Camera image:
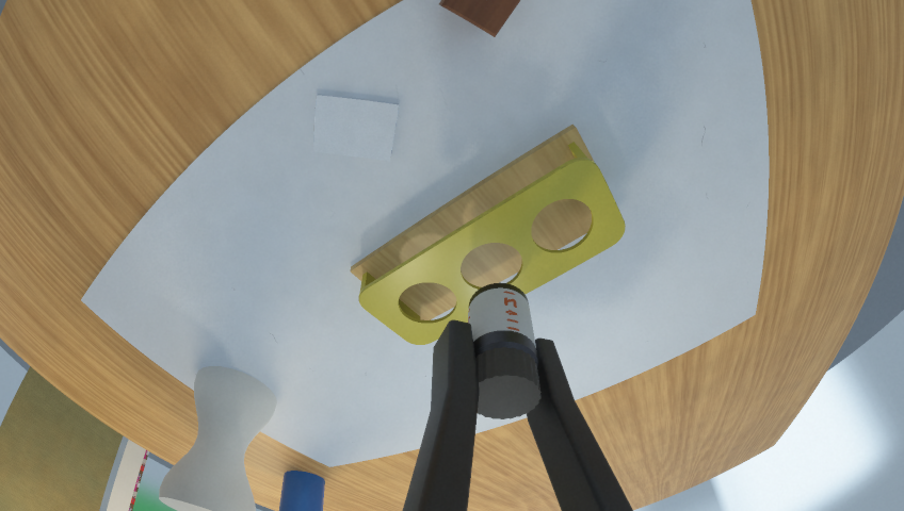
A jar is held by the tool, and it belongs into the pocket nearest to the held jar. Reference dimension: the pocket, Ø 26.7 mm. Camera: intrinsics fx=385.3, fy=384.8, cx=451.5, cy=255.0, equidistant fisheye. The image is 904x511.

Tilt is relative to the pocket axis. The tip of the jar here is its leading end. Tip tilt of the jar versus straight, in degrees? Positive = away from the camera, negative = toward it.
+9°

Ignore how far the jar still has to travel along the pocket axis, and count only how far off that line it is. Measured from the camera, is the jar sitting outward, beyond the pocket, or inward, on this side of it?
Outward

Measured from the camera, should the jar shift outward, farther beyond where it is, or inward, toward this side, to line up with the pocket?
Inward

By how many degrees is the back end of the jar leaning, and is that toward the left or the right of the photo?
5°, toward the left.
